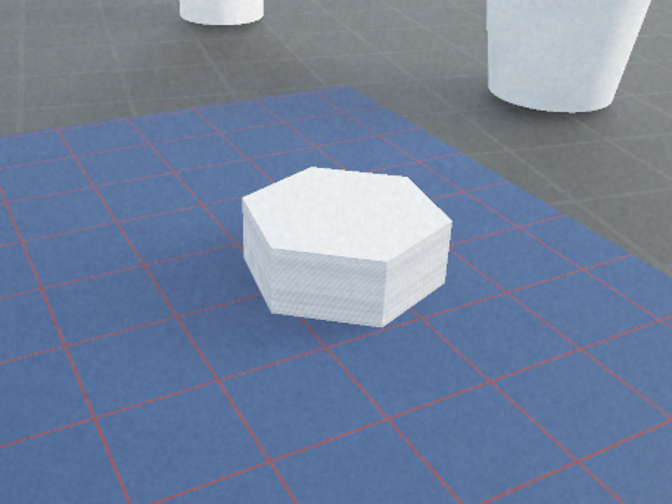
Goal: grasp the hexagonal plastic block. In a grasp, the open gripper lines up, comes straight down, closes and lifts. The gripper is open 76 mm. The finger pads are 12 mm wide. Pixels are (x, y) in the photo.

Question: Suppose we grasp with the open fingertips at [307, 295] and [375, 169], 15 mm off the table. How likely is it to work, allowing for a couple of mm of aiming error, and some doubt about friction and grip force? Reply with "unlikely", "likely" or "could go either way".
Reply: likely
